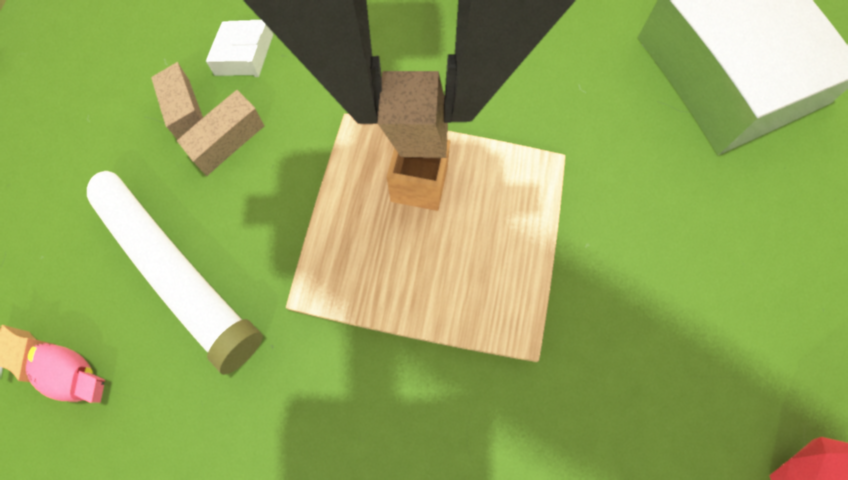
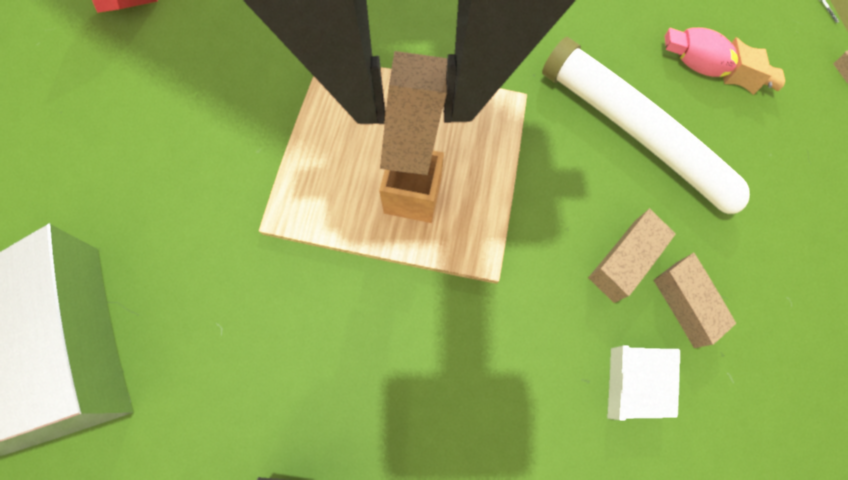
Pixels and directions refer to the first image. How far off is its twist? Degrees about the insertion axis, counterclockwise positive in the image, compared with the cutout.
+8
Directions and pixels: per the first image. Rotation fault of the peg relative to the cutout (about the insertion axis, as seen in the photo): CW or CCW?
CCW
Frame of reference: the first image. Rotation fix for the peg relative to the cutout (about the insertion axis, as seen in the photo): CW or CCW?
CW
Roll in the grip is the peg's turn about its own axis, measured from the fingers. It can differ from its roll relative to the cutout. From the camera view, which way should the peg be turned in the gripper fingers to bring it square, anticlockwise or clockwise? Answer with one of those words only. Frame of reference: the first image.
anticlockwise
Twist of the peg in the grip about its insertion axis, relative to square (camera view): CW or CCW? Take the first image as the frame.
CW
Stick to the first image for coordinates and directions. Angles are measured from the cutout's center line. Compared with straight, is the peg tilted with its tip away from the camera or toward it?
It's tilted with its tip away from the camera.
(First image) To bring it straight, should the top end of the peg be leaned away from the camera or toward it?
Lean it 13 degrees away from the camera.
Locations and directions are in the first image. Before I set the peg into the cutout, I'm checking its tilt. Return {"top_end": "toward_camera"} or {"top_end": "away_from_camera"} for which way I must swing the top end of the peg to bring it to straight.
{"top_end": "away_from_camera"}
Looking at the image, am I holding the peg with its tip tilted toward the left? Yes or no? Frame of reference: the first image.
No
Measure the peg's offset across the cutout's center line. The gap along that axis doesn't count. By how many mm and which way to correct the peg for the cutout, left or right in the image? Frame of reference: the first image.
1.8 mm left
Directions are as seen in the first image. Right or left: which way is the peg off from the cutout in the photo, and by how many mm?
Right, 1.8 mm
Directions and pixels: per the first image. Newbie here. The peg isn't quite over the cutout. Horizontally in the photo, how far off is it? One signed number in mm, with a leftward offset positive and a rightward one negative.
-1.8 mm
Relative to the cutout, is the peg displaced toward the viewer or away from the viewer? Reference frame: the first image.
Away from the viewer
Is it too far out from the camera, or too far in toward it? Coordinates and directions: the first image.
Too far out from the camera, 0.7 mm.
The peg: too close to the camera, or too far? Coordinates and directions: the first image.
Too far
